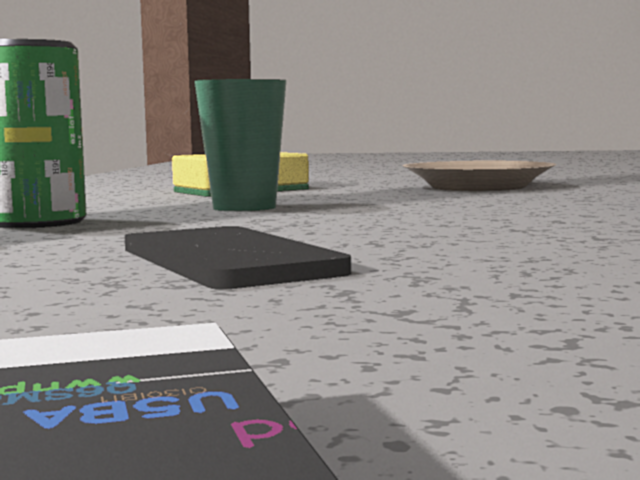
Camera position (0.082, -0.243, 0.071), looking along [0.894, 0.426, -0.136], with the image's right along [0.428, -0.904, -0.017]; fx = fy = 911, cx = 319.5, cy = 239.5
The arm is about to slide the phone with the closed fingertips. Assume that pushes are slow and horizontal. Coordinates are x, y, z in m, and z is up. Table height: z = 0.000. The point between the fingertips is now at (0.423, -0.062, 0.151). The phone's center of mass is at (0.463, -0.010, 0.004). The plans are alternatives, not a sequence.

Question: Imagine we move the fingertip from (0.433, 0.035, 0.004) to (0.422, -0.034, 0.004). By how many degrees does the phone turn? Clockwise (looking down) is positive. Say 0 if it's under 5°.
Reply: -14

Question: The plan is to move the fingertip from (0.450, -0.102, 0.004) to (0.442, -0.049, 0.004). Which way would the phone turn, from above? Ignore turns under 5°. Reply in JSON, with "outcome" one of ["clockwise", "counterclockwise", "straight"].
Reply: {"outcome": "clockwise"}
